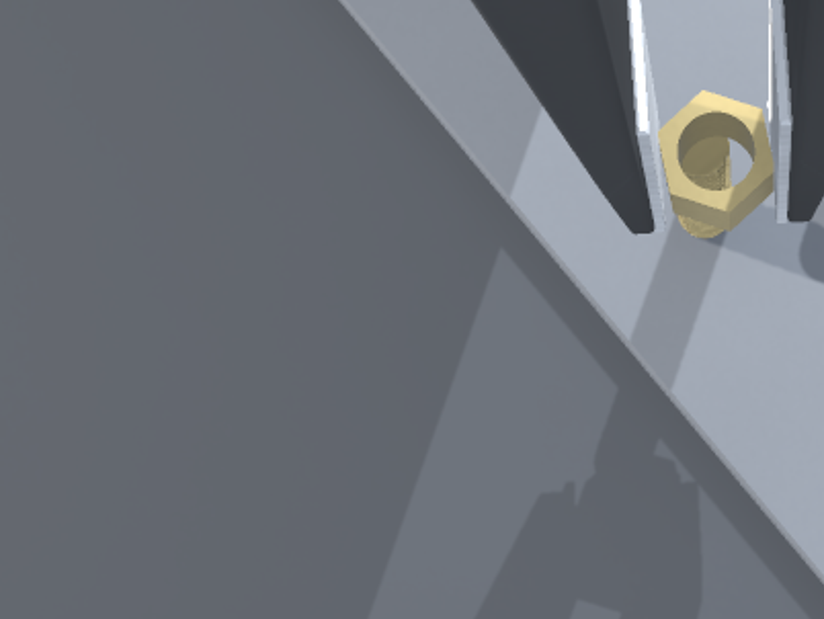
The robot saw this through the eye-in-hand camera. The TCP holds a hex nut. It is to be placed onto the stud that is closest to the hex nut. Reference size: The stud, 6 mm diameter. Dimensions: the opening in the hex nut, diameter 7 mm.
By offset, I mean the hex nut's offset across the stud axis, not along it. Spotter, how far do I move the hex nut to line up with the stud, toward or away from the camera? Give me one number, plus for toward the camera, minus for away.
-2.9 mm
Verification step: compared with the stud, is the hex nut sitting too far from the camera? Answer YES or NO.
NO
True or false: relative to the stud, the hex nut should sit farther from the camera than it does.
True
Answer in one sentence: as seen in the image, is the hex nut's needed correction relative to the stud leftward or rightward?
Its needed correction is leftward.
